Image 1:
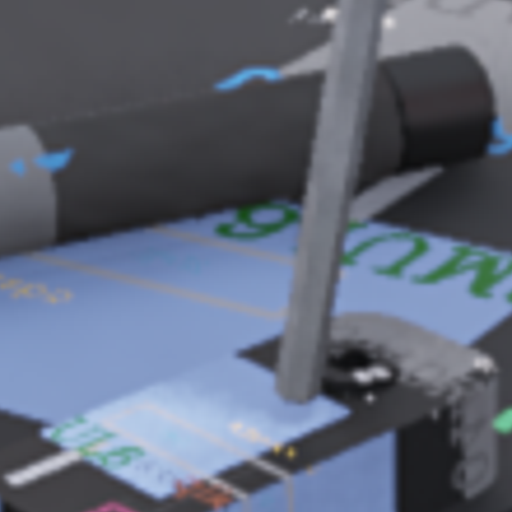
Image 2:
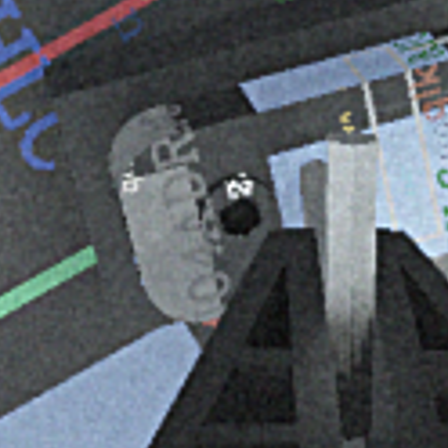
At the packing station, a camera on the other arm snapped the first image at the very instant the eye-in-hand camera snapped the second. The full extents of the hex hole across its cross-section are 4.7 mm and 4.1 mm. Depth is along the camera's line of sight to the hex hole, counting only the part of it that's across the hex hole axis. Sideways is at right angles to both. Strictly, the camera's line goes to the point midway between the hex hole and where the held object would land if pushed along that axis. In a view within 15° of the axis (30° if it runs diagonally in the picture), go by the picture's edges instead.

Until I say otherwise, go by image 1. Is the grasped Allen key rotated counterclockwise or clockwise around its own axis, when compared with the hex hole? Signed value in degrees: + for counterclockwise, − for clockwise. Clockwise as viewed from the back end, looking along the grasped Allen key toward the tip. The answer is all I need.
-13
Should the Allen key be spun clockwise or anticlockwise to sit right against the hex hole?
anticlockwise
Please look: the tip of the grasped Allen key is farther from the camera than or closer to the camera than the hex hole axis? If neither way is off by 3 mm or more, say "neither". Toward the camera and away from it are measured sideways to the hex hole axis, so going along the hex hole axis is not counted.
Closer
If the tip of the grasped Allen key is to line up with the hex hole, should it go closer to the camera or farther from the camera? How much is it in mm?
Farther, 7 mm
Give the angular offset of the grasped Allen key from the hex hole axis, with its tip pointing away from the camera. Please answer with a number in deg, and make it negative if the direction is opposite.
-2
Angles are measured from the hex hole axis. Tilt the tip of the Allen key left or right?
Right
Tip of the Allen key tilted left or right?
Left
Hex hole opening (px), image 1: [351, 360]
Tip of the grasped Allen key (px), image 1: [295, 396]
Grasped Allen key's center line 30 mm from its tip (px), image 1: [352, 60]
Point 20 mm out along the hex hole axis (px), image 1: [344, 145]
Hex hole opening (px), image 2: [240, 217]
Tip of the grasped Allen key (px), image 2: [316, 175]
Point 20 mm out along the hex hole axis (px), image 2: [280, 296]
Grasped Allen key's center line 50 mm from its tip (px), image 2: [342, 369]
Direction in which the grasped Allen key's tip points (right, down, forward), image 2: [0.01, -0.30, 0.96]
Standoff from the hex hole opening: 0 mm
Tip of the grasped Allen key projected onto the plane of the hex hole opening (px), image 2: [315, 173]
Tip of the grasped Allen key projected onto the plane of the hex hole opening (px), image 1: [295, 401]
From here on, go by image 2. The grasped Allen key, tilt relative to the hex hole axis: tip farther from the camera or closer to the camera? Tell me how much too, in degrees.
Farther, 8 degrees
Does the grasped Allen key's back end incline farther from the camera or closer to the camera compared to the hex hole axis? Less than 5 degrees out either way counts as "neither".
Closer
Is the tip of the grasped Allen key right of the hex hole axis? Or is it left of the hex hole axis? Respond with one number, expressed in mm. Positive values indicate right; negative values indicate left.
9
